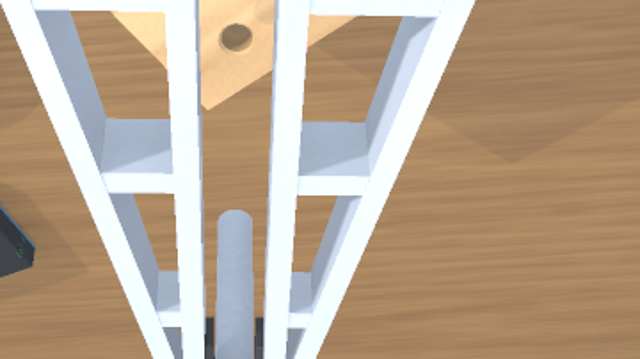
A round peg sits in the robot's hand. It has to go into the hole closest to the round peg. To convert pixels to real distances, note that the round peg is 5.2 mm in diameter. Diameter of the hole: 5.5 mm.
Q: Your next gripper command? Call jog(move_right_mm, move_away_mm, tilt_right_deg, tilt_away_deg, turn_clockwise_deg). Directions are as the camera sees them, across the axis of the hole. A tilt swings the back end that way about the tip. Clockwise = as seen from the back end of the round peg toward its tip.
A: jog(0.0, 0.0, 0, 0, 0)
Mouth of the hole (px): (236, 40)
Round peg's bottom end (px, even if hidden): (235, 219)
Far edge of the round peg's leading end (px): (235, 229)
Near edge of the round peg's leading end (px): (235, 209)
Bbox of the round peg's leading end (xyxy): [222, 209, 248, 229]
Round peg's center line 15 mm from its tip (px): (234, 292)
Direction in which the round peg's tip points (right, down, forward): [-0.01, -0.81, 0.59]
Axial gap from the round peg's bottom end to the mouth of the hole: 44.7 mm
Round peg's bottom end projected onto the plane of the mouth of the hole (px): (236, 40)
